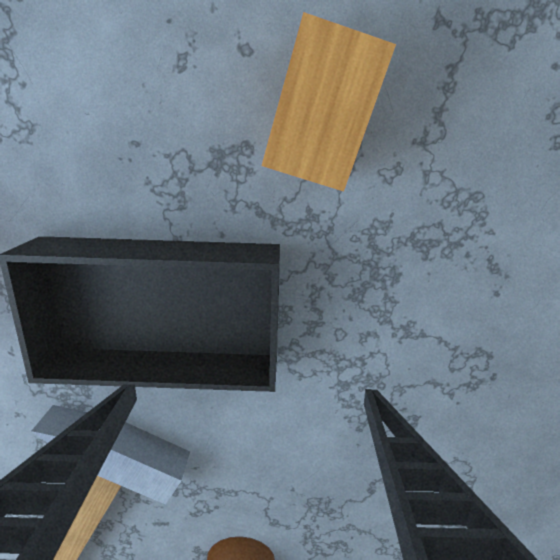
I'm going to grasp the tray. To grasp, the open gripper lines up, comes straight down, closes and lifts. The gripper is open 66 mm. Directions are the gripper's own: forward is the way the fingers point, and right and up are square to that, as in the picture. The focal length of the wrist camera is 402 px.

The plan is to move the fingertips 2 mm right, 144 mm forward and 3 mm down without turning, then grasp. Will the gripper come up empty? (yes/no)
yes

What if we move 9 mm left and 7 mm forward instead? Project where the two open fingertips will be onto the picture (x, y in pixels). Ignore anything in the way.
(114, 376) and (330, 380)

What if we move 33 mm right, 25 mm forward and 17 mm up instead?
(255, 304) and (456, 307)
